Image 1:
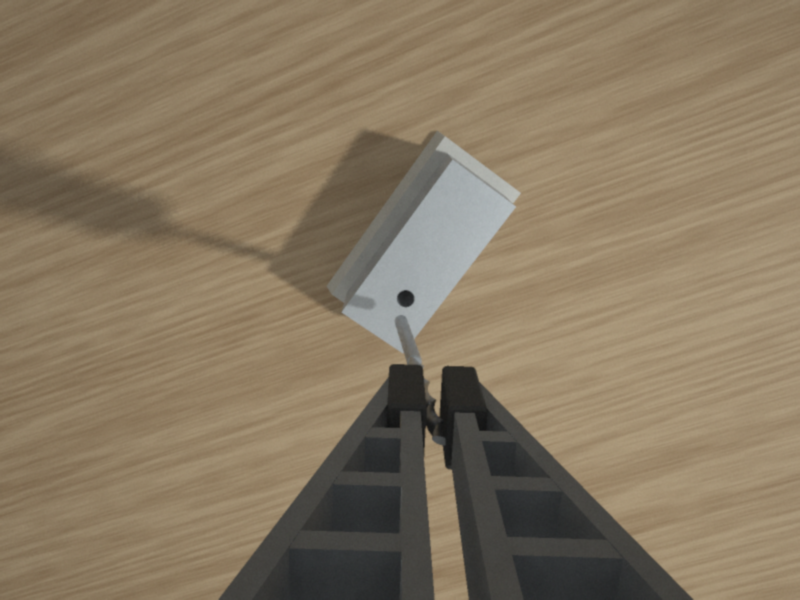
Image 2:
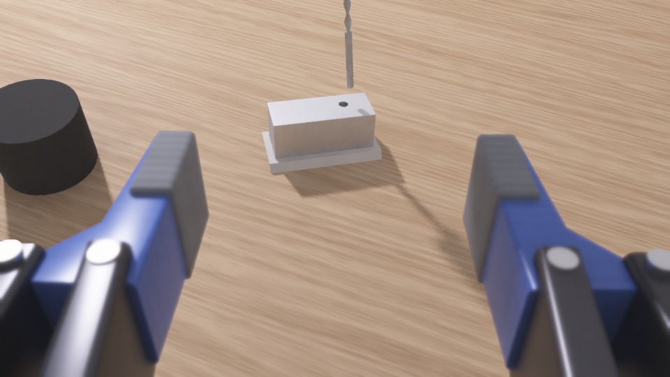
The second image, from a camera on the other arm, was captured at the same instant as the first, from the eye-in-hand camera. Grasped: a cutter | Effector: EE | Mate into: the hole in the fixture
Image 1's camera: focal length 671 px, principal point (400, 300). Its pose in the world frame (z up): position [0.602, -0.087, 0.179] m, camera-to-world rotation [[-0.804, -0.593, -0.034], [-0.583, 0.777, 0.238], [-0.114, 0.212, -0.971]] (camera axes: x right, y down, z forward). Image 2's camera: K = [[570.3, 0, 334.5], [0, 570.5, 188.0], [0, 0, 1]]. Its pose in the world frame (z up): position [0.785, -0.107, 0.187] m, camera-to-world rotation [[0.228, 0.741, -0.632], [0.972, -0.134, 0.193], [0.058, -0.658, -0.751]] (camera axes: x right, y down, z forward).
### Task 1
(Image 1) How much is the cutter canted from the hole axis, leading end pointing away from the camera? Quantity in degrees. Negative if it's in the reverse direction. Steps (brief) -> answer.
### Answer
Leading end at (400, 320)
50 mm back along its center line: (433, 419)
If it were straight, that would be at (401, 419)
The difference has a component of 1.2 px further from the camera
At about 5.54 px/mm, that's 1.2 / 5.54 = 0.2 mm
Its tail end leans asin(0.2 / 50) = 0° that way
Answer: 0
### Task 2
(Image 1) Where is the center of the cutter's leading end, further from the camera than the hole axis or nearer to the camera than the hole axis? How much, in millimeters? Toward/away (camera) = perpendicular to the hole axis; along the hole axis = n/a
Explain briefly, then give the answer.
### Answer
Image 1: leading end at (400, 320), hole at (405, 298)
Image 2: leading end at (350, 87), hole at (343, 104)
Let g be the gap along the axis, d the offset away from image 1's camera, and s the offset to the right in image 1
s ≈ -1.3 mm
In image 1 it looks 5.1 mm out along the axis: 0.29 g + 0.96 d + 0.01 s = 5.1
In image 2 it looks 7.6 mm out along the axis: 0.84 g + 0.42 d + 0.33 s = 7.6
Solving: g = 8.1 mm, d = 2.9 mm
Answer: 2.9 mm further
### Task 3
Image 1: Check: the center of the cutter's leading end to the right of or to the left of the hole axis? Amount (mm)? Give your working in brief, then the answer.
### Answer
Leading end at (400, 320), hole at (405, 298)
Gap along the axis ≈ 8.1 mm
Pushed straight in, it lands at (400, 310)
Its miss has a component of 5.1 px to the left
Scale that way ≈ 4.08 px/mm
Offset = 5.1 / 4.08 = 1.2 mm
Answer: 1.2 mm left
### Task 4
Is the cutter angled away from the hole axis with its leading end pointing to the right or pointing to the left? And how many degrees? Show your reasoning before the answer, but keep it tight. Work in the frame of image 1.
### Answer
Leading end at (400, 320)
50 mm back along its center line: (433, 419)
If it were straight, that would be at (401, 419)
The difference has a component of 32.8 px to the right
At about 6.13 px/mm, that's 32.8 / 6.13 = 5.4 mm
Its tail end leans asin(5.4 / 50) = 6° that way, so its leading end points to the left
Answer: 6 degrees left
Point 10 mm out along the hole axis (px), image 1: (406, 311)
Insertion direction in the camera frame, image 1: [0.00, -0.29, 0.96]
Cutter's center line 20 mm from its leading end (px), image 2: (348, 44)
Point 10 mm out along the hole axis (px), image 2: (344, 84)
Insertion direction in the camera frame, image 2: [-0.03, 0.76, 0.65]
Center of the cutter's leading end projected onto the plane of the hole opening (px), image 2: (349, 102)
